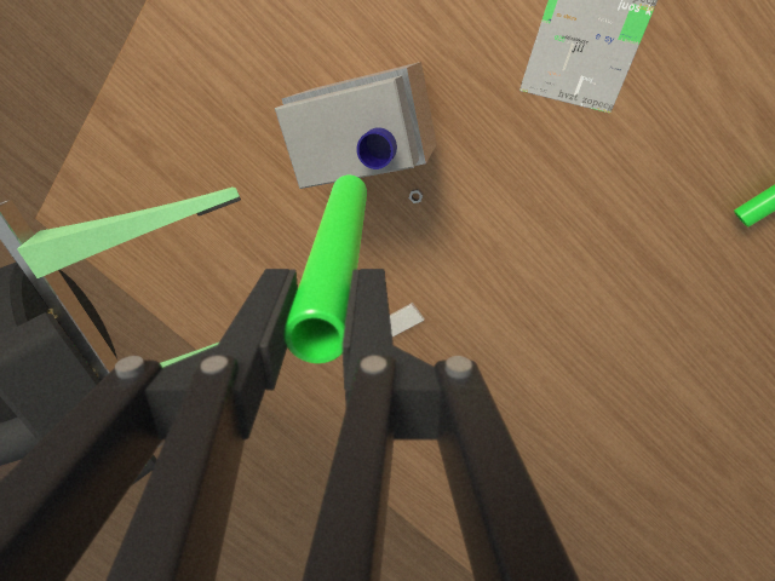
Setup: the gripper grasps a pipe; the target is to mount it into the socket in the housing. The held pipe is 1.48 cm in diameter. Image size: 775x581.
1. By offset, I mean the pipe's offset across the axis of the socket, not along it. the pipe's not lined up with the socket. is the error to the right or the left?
to the right
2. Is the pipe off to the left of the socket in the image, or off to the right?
It's off to the right.
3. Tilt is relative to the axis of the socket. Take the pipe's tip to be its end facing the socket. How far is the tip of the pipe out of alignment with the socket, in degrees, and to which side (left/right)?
12 degrees, left
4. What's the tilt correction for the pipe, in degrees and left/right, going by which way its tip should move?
12° right
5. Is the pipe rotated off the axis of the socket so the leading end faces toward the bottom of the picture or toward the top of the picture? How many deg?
0°
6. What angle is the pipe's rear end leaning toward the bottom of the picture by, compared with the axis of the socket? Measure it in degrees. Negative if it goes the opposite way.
0
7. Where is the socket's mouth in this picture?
(374, 150)
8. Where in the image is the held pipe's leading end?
(349, 191)
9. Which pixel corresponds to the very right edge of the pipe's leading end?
(366, 191)
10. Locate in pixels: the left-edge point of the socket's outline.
(358, 149)
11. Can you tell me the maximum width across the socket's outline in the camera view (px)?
34
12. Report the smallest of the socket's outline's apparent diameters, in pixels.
31
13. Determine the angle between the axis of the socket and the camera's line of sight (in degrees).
18
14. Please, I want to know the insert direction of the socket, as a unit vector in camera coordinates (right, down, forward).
[0.20, -0.45, 0.87]
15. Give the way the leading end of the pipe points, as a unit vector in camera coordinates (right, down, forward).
[0.00, -0.47, 0.88]
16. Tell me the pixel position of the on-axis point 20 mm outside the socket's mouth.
(366, 158)
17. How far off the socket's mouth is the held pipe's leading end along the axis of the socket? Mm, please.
80.0 mm
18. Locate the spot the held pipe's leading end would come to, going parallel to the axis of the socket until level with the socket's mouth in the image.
(387, 151)
